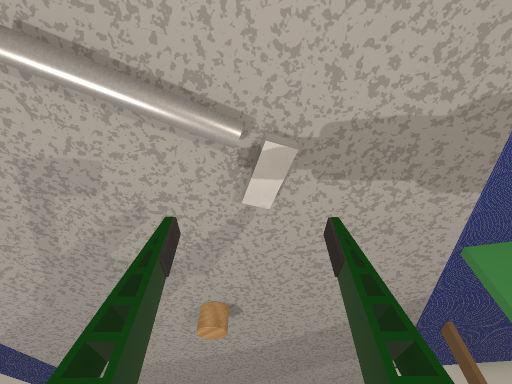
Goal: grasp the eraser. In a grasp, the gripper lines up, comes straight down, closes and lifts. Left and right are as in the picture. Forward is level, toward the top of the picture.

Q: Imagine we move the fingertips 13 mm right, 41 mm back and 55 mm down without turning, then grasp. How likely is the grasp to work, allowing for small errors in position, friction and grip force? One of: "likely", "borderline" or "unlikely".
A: unlikely

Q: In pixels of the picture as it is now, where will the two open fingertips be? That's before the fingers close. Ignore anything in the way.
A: [219, 209] and [317, 209]
